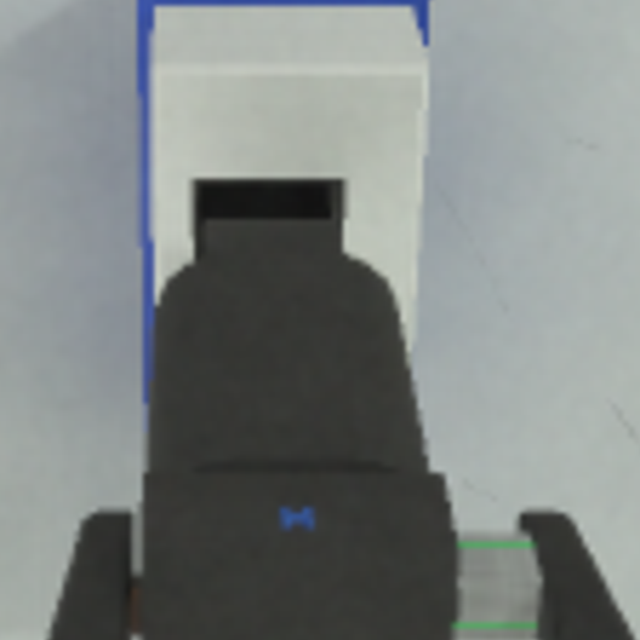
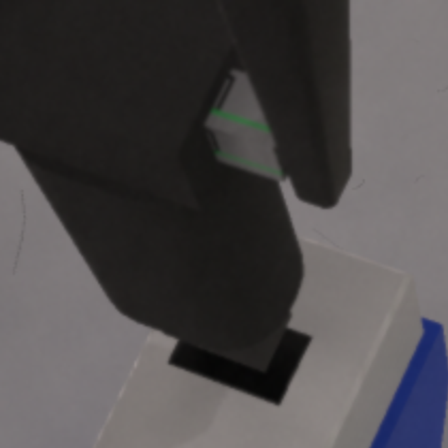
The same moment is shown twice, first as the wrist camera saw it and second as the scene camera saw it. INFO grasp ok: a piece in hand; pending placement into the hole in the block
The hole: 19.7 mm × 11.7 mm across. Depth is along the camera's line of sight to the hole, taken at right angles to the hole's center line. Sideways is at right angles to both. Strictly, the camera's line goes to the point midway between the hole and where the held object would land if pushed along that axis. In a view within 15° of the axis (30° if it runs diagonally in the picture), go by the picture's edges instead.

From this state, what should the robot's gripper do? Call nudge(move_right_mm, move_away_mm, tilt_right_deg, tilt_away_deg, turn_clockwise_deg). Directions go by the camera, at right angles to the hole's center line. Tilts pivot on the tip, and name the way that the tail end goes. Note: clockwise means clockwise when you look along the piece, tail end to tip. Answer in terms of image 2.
nudge(0.0, 0.0, 0, 0, 0)
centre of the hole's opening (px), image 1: (268, 221)
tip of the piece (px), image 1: (270, 252)
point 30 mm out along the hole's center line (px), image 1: (276, 333)
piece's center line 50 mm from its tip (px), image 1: (285, 470)
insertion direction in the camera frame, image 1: [0.00, -0.44, 0.90]
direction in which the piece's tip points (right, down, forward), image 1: [0.00, -0.44, 0.90]
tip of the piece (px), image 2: (228, 327)
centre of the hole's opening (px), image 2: (239, 350)
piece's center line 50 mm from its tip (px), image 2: (152, 165)
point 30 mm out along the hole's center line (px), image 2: (200, 267)
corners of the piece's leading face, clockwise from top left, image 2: (194, 284), (289, 318), (264, 371), (168, 336)
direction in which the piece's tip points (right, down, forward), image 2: [0.18, 0.24, 0.95]
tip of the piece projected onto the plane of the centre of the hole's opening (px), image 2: (239, 350)
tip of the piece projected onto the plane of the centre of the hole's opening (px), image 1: (268, 221)
